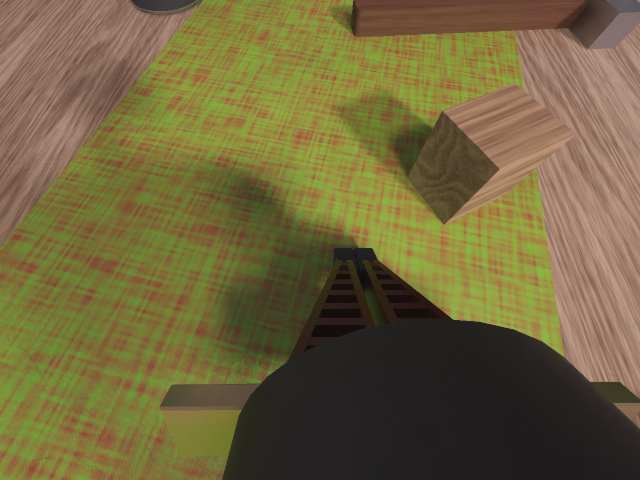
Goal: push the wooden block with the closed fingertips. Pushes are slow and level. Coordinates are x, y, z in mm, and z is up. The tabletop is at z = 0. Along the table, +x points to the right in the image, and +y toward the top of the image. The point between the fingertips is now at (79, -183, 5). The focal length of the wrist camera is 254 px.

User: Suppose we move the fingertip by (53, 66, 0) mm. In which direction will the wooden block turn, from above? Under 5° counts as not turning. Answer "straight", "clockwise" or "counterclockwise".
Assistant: clockwise

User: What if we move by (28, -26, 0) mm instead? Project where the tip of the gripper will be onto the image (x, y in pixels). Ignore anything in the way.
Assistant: (412, 309)

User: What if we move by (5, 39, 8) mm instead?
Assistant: (359, 188)
